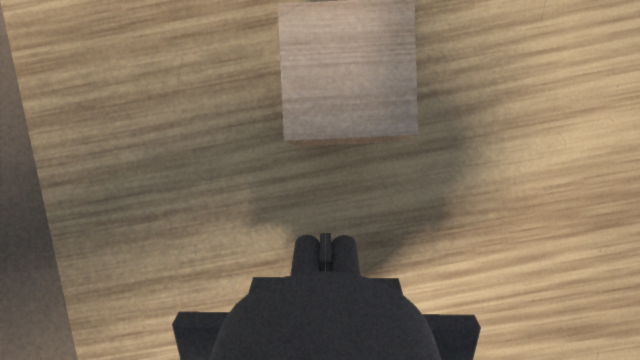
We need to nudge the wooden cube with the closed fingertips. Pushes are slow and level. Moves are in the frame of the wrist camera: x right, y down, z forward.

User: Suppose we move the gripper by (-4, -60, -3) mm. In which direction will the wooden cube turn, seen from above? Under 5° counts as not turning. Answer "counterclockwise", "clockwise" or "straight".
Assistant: clockwise

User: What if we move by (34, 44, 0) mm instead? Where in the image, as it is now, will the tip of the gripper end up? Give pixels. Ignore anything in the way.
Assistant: (403, 351)

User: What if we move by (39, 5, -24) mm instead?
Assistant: (433, 277)
